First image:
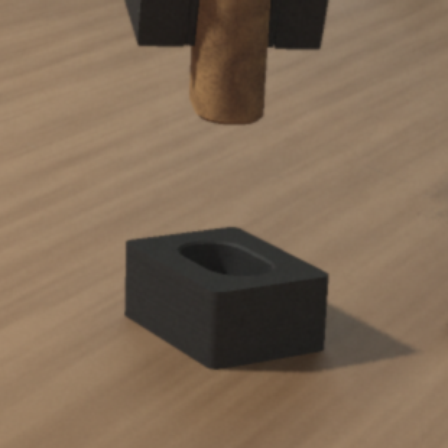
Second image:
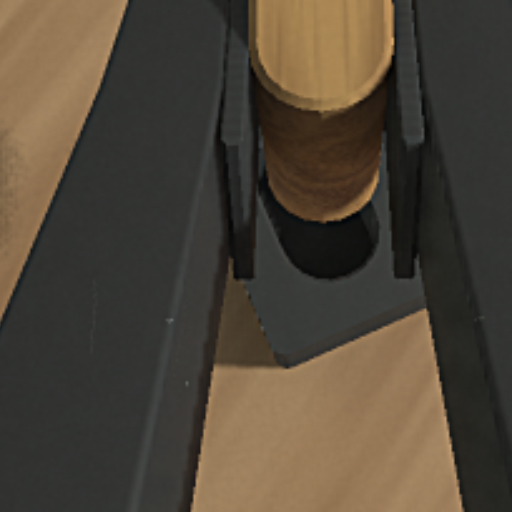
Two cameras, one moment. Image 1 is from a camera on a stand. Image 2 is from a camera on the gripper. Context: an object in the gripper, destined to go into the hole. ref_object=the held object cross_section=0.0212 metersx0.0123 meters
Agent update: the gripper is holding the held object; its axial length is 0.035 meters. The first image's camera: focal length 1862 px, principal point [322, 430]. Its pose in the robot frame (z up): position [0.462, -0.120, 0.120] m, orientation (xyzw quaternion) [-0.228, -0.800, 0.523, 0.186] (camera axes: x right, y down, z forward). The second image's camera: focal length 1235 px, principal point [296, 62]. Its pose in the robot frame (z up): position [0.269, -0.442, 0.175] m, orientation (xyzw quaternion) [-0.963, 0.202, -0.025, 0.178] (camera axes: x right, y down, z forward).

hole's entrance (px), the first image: [225, 257]
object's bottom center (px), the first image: [225, 109]
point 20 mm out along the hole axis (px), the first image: [230, 153]
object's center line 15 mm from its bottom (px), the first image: [229, 27]
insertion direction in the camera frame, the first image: [-0.06, 0.92, 0.38]
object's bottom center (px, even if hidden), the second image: [322, 131]
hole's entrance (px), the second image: [313, 200]
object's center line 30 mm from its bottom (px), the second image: [320, 15]
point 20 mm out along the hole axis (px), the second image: [312, 157]
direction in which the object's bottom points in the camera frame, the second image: [0.02, 0.40, 0.92]
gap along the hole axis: 28.2 mm
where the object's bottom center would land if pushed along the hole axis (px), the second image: [323, 195]
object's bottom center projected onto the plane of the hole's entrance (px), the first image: [219, 258]

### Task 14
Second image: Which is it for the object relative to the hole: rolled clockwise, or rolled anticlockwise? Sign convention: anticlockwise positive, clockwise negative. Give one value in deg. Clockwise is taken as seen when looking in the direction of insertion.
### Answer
-23

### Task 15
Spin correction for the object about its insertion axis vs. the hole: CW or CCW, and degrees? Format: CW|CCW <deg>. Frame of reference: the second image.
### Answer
CCW 23

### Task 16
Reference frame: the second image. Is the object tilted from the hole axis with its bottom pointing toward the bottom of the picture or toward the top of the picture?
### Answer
down

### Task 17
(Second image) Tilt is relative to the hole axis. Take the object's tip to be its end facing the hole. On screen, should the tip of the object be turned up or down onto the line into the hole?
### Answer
up

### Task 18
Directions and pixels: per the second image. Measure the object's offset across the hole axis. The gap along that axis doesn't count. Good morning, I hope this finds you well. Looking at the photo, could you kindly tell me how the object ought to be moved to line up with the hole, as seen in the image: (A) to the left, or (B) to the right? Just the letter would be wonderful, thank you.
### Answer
A

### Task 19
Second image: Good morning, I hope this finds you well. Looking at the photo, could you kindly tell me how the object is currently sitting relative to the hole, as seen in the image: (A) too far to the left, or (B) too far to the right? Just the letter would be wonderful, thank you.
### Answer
B

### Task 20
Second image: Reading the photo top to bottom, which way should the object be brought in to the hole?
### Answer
Toward the bottom
